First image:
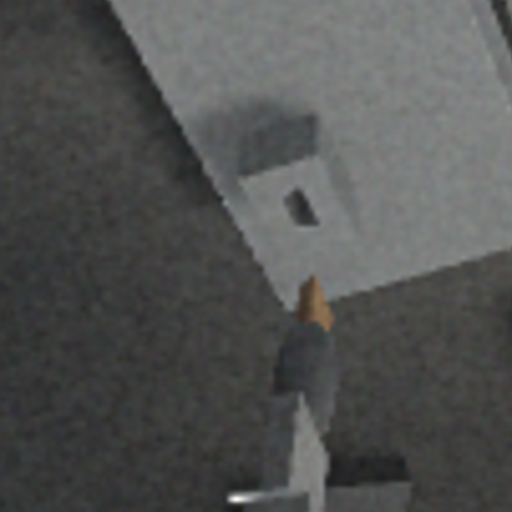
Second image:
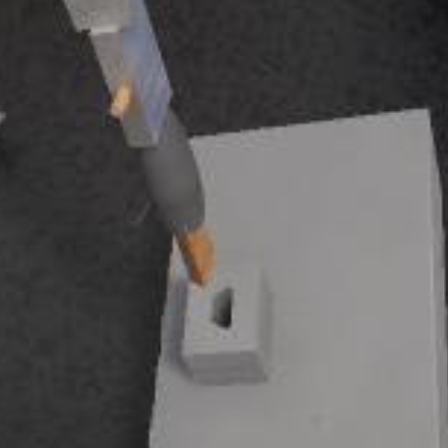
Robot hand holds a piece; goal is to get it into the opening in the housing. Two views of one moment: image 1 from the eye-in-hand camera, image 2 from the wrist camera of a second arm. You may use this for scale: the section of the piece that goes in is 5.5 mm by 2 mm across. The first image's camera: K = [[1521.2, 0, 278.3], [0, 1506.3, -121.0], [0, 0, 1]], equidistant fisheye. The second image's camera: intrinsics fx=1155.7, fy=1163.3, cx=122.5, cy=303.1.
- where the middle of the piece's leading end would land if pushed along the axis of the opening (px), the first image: (314, 223)
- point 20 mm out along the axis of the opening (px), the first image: (296, 342)
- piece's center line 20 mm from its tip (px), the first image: (300, 418)
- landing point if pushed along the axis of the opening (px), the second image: (227, 324)
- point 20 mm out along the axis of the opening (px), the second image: (175, 206)
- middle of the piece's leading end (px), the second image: (202, 270)
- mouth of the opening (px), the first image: (299, 209)

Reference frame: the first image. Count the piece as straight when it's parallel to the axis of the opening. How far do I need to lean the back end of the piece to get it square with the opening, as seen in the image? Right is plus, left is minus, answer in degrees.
3°

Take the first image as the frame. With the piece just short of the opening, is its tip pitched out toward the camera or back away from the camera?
Back away from the camera

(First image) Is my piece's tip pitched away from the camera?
Yes.
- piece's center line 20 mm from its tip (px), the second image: (154, 129)

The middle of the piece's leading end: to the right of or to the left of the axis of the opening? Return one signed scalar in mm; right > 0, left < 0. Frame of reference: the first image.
+1.6

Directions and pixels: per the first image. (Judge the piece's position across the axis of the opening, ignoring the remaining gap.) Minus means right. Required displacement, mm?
1.6 mm
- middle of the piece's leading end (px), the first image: (314, 295)
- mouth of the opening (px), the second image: (222, 308)
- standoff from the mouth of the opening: 11.4 mm

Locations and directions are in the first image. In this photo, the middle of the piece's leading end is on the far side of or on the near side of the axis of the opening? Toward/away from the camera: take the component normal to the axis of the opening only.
far side

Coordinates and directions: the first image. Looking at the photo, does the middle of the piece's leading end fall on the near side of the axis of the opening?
no

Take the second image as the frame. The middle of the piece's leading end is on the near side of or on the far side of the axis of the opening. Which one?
near side

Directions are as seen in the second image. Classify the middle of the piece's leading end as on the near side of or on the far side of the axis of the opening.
near side
